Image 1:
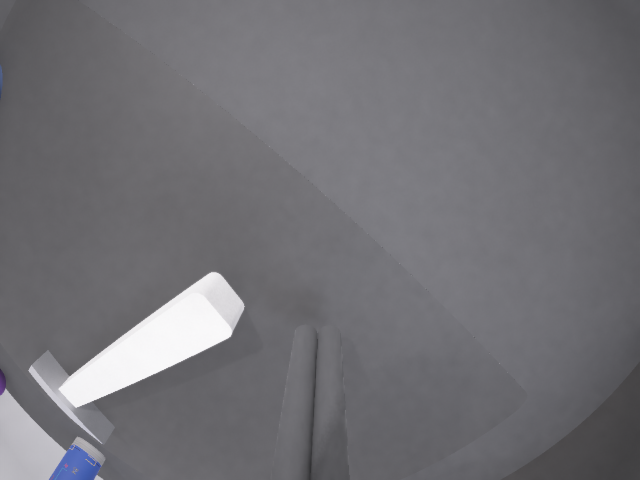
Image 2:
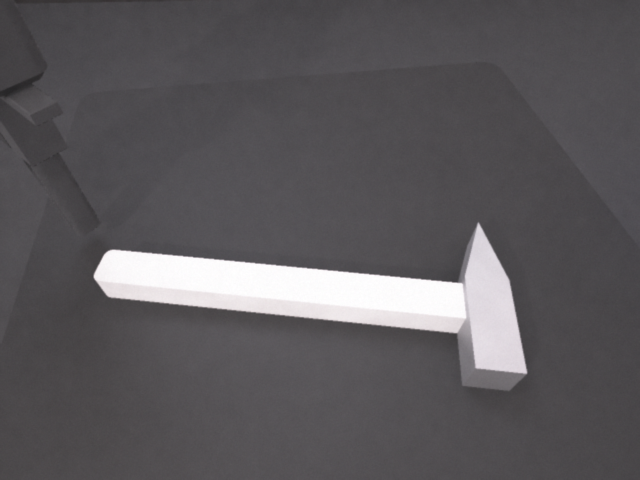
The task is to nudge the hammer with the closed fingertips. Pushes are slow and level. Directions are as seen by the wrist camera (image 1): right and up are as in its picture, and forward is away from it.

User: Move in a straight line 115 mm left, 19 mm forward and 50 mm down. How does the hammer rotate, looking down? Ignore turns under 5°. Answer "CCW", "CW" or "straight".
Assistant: straight

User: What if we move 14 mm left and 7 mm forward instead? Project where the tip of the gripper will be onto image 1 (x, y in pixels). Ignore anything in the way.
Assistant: (282, 333)

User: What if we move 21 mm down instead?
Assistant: (317, 386)

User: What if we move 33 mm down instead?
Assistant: (318, 409)

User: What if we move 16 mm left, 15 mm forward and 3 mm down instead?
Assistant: (280, 333)
